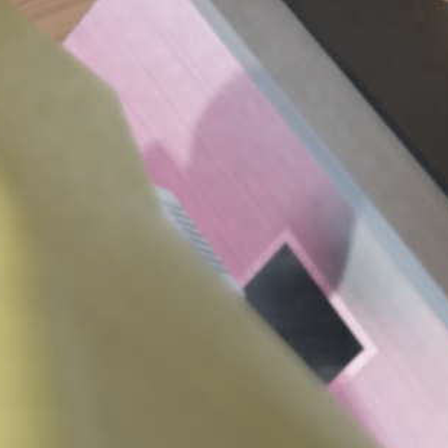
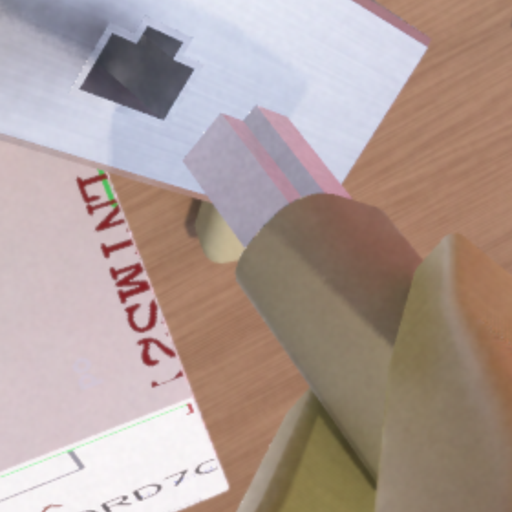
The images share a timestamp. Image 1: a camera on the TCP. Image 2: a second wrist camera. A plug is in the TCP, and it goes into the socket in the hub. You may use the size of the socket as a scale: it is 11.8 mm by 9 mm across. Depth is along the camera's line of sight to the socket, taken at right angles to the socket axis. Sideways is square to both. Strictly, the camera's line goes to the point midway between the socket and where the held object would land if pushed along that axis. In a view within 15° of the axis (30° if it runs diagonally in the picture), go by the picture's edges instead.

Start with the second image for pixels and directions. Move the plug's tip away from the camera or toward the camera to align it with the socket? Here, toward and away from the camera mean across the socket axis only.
toward

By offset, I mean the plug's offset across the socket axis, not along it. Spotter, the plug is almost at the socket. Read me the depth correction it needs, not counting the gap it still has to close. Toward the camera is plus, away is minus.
+5.2 mm

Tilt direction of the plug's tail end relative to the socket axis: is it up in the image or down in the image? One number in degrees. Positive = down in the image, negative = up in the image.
10

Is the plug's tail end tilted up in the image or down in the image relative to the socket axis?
down

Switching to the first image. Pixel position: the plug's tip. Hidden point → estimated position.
(181, 268)

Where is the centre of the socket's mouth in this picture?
(300, 319)

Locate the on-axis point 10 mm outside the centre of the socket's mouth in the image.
(231, 319)

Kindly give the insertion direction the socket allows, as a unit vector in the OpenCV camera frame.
[0.70, 0.16, 0.69]

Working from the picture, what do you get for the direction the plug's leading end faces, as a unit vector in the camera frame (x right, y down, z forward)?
[0.59, 0.31, 0.74]

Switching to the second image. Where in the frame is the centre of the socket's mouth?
(138, 78)

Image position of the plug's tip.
(239, 148)

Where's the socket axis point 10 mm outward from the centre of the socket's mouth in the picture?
(191, 124)

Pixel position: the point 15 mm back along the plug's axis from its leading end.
(311, 244)

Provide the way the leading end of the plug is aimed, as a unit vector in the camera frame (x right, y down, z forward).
[-0.59, -0.69, 0.42]

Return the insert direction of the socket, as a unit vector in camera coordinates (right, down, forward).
[-0.70, -0.54, 0.46]

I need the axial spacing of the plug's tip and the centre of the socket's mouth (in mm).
12.2

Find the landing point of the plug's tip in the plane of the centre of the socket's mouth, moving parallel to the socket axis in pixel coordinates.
(175, 93)

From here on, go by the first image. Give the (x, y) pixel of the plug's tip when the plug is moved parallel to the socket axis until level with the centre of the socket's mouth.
(266, 271)
